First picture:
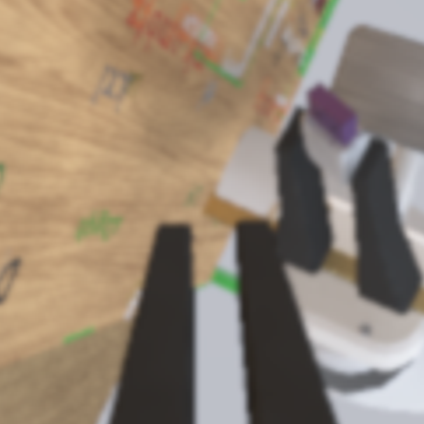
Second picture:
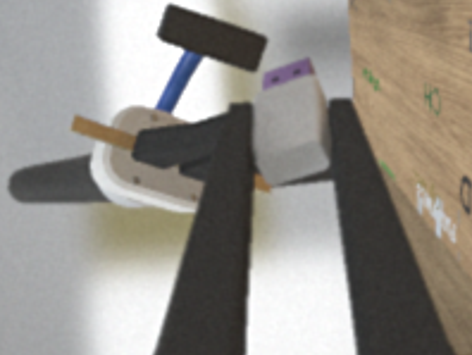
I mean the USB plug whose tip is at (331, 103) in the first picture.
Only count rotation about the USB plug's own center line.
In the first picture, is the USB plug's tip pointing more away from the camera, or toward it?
Toward

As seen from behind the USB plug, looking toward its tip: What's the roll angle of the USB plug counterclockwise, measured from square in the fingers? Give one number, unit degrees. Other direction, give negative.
+20

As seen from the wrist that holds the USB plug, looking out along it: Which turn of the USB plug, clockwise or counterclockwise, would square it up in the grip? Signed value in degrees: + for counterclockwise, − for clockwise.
-20

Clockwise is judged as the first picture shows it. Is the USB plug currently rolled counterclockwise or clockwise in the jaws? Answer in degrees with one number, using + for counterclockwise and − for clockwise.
-20

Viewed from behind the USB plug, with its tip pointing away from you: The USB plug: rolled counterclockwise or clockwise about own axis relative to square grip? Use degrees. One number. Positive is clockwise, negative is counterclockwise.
-20
